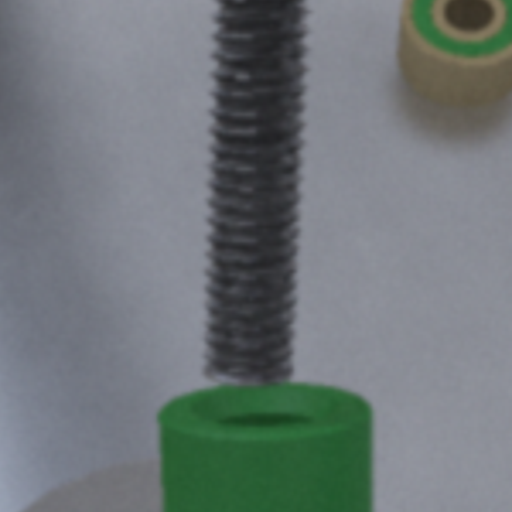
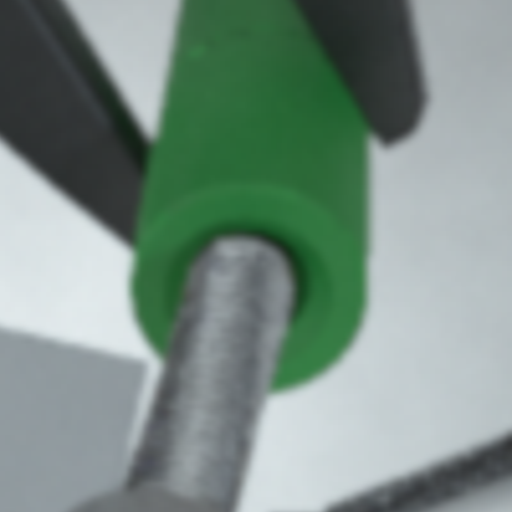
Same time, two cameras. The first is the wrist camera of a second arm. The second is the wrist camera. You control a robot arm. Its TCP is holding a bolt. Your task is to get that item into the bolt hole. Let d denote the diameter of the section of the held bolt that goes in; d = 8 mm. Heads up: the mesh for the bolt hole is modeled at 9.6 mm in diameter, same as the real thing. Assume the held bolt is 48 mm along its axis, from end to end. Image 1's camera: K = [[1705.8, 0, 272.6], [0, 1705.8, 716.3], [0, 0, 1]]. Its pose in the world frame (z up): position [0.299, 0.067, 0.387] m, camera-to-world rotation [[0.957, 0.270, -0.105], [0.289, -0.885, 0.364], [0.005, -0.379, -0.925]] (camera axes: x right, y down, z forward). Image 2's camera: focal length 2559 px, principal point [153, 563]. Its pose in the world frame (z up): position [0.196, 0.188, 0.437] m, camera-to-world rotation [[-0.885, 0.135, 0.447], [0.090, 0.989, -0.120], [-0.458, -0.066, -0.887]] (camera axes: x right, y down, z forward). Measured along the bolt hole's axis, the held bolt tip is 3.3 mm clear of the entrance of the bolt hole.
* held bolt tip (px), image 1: [247, 375]
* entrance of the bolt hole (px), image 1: [264, 406]
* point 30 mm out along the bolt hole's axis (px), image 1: [254, 34]
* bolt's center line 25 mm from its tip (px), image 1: [259, 60]
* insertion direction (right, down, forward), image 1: [0.02, 0.91, 0.42]
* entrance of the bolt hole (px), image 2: [247, 295]
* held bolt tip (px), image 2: [242, 282]
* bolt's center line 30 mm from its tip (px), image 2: [182, 493]
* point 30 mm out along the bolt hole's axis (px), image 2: [226, 504]
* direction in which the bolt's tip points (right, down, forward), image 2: [0.16, -0.55, 0.82]
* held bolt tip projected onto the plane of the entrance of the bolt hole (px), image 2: [244, 262]
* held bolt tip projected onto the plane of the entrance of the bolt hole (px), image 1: [248, 414]
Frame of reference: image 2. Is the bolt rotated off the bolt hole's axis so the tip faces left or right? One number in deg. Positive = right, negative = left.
5
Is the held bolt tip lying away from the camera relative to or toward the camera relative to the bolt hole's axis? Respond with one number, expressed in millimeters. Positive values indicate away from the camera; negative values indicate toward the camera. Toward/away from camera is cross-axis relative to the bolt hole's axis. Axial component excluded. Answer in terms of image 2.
-3
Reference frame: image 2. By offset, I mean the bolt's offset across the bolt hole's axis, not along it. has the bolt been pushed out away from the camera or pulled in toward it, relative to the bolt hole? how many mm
pulled in toward the camera, 3 mm
